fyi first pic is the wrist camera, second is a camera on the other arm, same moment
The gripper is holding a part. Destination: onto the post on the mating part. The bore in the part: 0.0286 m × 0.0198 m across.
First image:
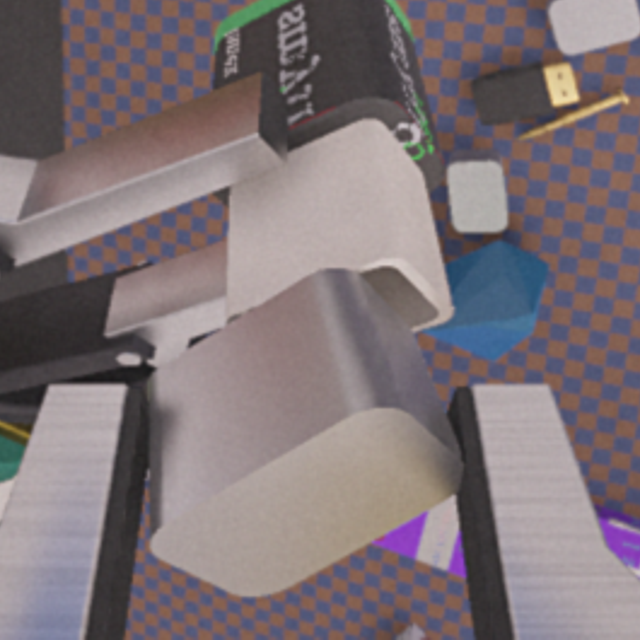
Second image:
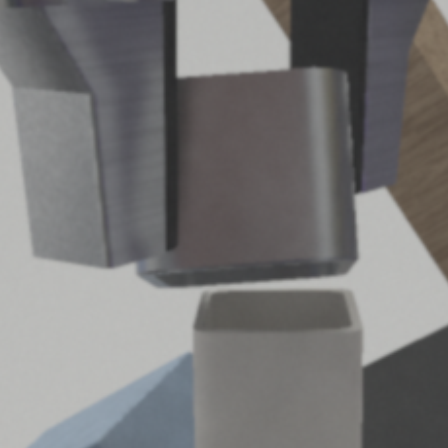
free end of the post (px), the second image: (277, 308)
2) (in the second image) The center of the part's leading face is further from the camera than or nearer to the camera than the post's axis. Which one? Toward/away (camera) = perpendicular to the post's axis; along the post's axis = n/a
nearer
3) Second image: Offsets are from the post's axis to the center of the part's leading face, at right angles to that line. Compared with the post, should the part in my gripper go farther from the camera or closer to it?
It should go farther from the camera.
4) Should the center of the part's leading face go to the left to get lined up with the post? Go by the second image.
no
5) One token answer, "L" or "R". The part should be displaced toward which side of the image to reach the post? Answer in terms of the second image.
R
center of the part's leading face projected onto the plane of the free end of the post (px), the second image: (250, 320)
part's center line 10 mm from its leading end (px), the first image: (298, 432)
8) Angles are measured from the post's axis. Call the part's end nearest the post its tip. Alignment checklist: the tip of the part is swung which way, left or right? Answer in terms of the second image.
right
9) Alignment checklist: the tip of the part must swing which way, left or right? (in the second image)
left
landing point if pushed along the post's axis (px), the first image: (282, 325)
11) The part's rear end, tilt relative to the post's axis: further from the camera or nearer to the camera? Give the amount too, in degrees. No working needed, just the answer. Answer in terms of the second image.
12.9° further
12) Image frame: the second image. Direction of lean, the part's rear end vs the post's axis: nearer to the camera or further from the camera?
further
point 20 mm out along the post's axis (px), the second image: (277, 136)
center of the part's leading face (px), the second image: (249, 275)
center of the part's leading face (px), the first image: (283, 361)
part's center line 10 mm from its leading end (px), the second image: (243, 185)
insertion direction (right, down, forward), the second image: [0.00, 0.96, 0.29]
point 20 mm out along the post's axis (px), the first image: (354, 476)
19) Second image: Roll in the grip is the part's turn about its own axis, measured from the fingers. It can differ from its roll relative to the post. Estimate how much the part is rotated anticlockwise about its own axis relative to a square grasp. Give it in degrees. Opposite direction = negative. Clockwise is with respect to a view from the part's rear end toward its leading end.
33.1
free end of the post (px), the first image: (339, 318)
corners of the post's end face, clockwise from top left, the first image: (217, 320), (399, 252), (459, 316), (291, 373)
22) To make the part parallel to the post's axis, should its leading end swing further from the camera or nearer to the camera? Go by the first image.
nearer
